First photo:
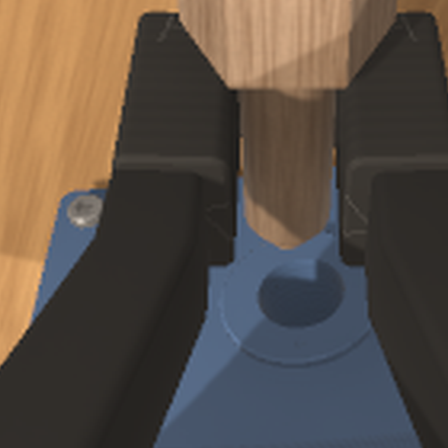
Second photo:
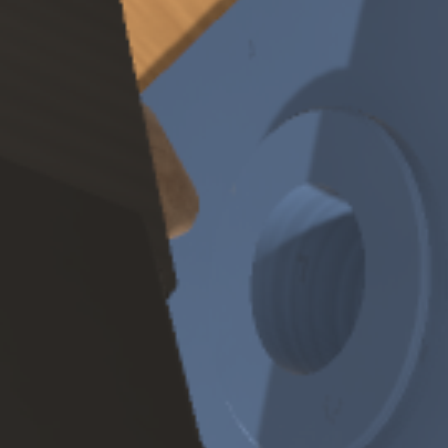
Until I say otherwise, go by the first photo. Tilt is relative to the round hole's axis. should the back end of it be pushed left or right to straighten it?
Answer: left
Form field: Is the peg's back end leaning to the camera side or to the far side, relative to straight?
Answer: The back end leans 5.8° to the camera side.
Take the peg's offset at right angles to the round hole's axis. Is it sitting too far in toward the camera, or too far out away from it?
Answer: Too far out away from it
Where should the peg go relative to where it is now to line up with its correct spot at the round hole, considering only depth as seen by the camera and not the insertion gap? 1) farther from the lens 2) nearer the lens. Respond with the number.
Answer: 2
